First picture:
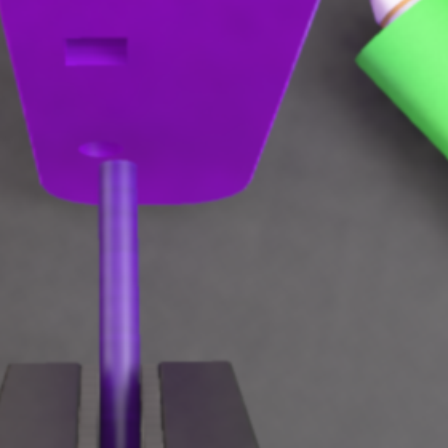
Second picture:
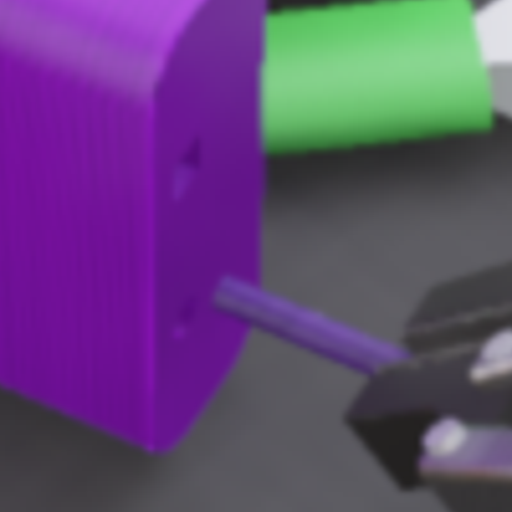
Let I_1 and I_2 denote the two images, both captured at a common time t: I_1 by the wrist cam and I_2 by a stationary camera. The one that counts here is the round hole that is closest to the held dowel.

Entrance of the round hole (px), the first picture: [101, 149]
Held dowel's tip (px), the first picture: [117, 166]
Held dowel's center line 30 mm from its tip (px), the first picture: [120, 429]
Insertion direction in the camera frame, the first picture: [-0.01, -0.94, 0.35]
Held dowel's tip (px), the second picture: [221, 293]
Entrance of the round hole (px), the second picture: [185, 316]
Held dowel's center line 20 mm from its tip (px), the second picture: [363, 354]
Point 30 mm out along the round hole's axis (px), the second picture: [398, 408]
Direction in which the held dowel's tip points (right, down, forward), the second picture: [-0.89, -0.37, 0.27]
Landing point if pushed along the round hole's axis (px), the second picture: [193, 281]
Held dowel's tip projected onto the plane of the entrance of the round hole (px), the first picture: [117, 135]
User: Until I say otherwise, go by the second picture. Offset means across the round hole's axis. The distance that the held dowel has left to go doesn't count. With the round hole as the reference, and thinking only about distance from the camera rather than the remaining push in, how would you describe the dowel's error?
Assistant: Closer to the camera than the target
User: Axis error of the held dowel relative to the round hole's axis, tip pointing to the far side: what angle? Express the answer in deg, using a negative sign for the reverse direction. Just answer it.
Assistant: 0.0
